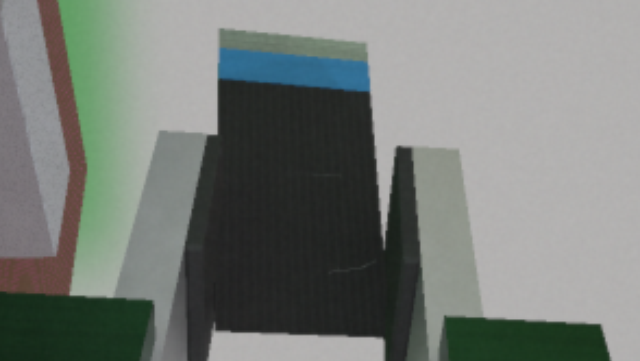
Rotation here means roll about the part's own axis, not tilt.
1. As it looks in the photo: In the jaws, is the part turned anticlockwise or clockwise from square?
clockwise
